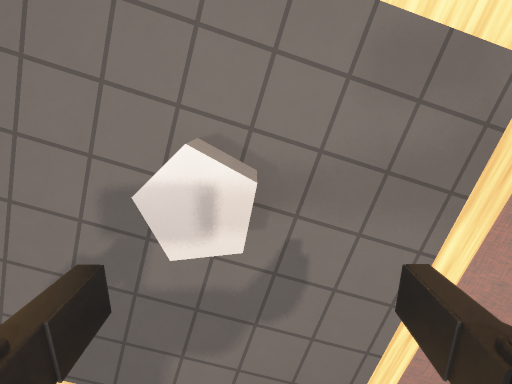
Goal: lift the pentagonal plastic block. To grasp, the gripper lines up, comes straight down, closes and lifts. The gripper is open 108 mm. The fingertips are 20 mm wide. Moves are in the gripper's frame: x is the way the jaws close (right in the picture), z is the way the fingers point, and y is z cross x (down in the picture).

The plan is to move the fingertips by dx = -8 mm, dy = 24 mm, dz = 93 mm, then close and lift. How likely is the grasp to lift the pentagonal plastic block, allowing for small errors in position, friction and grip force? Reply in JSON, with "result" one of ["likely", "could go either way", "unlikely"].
{"result": "unlikely"}

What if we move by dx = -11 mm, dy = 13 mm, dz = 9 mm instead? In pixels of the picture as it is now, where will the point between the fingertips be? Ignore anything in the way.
(226, 303)

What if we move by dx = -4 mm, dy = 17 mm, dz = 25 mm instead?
(244, 287)
